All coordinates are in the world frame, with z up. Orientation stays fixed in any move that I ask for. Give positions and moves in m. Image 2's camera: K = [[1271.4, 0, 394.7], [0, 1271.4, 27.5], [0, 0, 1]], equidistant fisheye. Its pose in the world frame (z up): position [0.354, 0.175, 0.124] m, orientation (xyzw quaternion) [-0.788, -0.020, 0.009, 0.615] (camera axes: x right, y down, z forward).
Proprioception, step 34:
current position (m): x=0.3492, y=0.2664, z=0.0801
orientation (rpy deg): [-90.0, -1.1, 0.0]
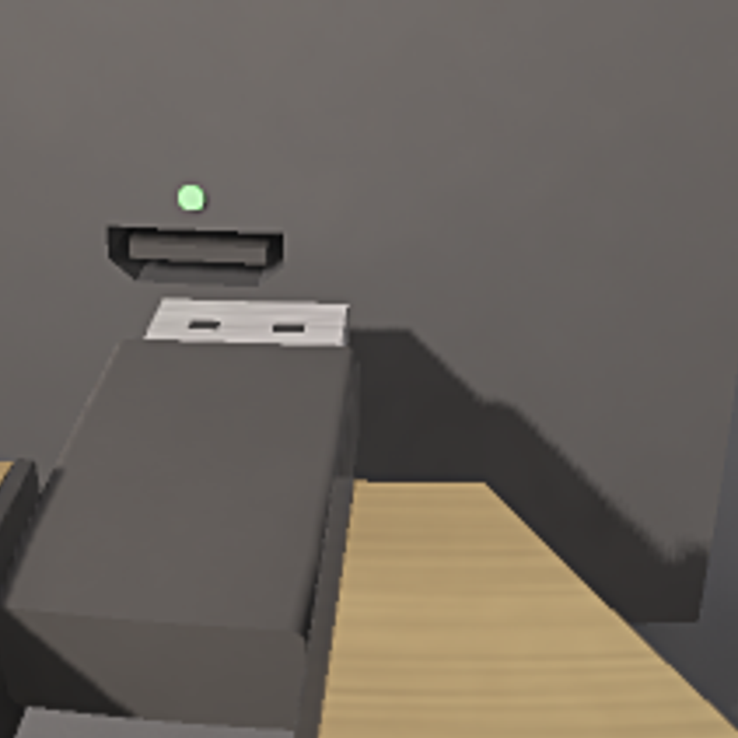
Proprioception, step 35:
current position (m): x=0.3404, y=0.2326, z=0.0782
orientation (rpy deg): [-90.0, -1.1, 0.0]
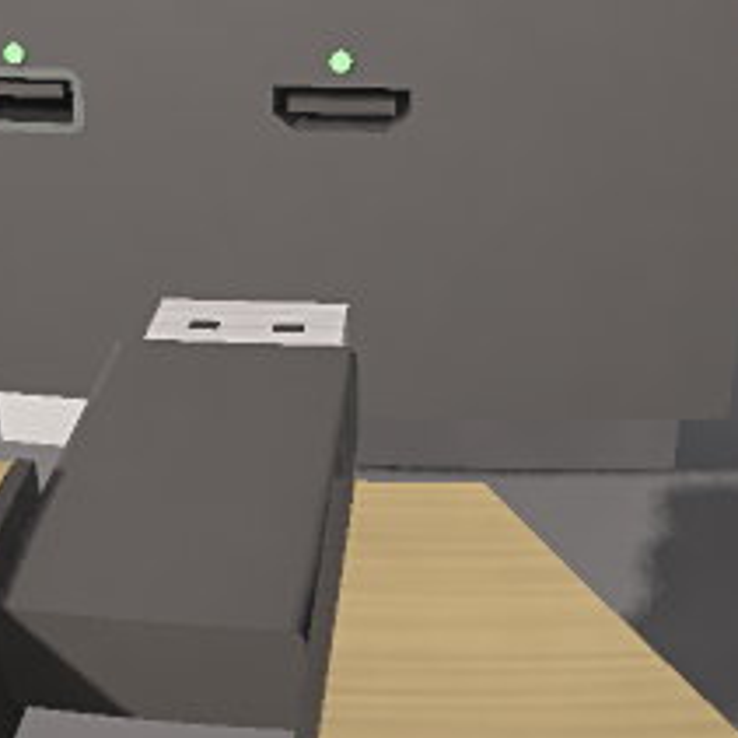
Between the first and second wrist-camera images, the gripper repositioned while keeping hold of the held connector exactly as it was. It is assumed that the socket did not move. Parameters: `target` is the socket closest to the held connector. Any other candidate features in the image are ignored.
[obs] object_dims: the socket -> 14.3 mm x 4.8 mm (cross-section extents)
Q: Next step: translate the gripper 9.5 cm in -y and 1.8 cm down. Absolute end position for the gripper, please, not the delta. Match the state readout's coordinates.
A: x=0.3404, y=0.1376, z=0.0602
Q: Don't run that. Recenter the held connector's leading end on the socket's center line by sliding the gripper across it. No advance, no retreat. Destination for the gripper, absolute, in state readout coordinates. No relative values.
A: x=0.3436, y=0.2326, z=0.0831
